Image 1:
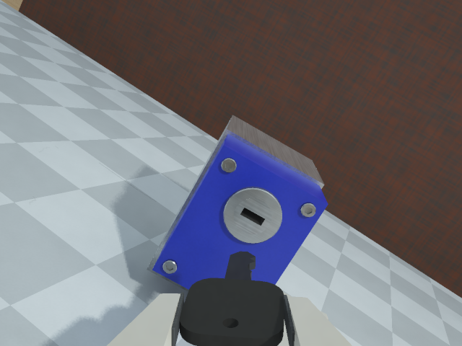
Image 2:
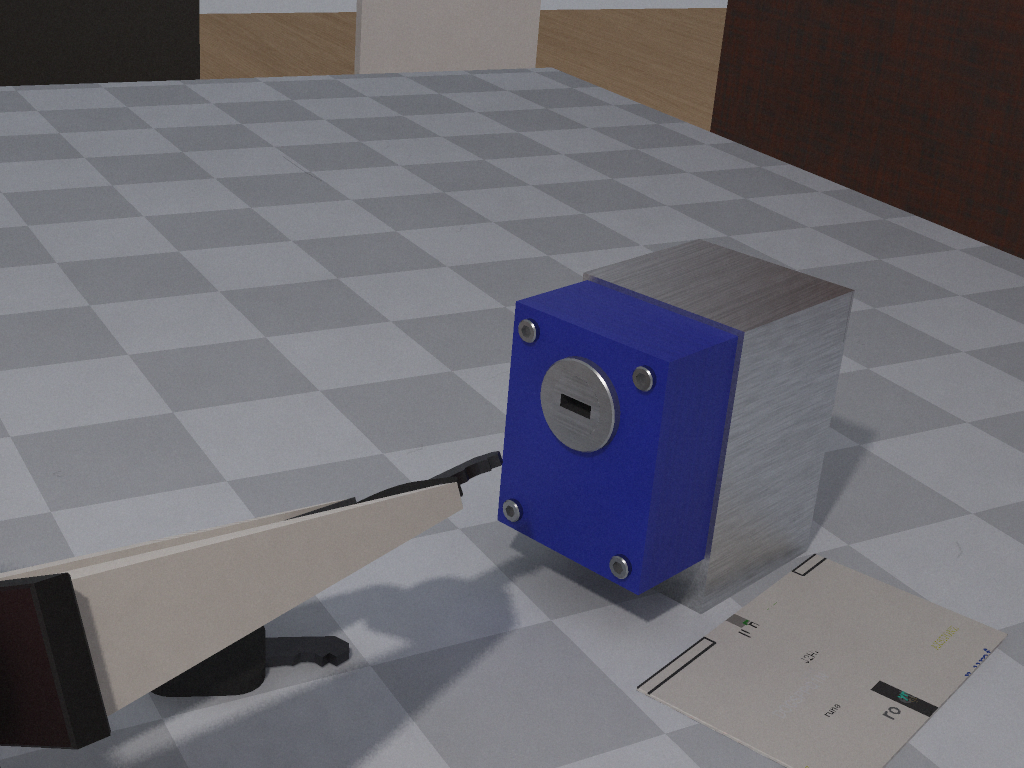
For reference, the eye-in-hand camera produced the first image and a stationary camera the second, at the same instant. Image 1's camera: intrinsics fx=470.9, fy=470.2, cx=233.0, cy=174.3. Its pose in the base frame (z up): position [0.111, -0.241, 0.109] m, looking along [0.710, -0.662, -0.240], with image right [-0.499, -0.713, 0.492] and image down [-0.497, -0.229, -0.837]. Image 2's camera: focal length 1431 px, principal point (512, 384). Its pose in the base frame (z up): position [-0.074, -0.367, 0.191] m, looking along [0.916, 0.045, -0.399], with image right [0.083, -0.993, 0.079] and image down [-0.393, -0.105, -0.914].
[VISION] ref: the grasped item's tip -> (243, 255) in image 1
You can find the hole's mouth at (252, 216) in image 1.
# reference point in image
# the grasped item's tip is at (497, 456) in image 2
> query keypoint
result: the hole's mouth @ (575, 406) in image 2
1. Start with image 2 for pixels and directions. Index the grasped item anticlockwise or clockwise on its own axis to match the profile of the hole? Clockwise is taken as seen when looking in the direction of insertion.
clockwise

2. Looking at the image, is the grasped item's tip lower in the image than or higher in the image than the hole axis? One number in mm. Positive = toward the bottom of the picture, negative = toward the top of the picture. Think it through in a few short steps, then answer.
Leading end at (497, 456), hole at (575, 406)
Gap along the axis ≈ 25.4 mm
Pushed straight in, it lands at (573, 426)
Its miss has a component of 18.1 px toward the bottom of the picture
Scale that way ≈ 4.34 px/mm
Offset = 18.1 / 4.34 = 4.2 mm
=> 4.2

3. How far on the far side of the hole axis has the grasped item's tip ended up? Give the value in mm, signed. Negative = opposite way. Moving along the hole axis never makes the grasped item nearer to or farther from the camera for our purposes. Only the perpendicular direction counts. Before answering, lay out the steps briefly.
Image 2: leading end at (497, 456), hole at (575, 406)
Image 1: leading end at (243, 255), hole at (252, 216)
Let g be the gap along the axis, d the offset away from image 2's camera, and s the offset downward in image 2
s ≈ 4.2 mm
In image 2 it looks 19.9 mm out along the axis: 0.7 g + 0.72 d - 0.01 s = 19.9
In image 1 it looks -2.4 mm across the axis (right is positive): -0.99 d + 0.15 s = -2.4
Solving: g = 25.3 mm, d = 3.1 mm
=> 3.1

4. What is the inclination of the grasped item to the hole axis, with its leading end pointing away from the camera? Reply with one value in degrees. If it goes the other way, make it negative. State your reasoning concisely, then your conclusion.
If it were straight, the grasped item would be seen about 48° from end-on
It's seen about 51° from end-on
Its back end leans 51 - 48 = 3° further from the camera, so its leading end points nearer to the camera
=> -3
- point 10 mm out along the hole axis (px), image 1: (252, 225)
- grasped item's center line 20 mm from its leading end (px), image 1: (238, 287)
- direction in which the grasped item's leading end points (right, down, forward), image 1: [0.10, -0.30, 0.95]
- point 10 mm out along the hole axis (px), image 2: (546, 417)
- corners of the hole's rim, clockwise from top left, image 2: (561, 393), (591, 406), (589, 419), (560, 405)
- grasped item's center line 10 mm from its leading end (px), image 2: (464, 472)
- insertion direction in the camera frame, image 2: [0.68, -0.24, 0.69]
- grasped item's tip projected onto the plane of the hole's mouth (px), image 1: (245, 227)

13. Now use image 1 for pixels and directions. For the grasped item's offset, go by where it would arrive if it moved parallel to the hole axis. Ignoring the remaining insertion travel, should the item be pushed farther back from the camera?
No.

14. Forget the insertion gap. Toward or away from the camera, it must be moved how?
Toward the camera
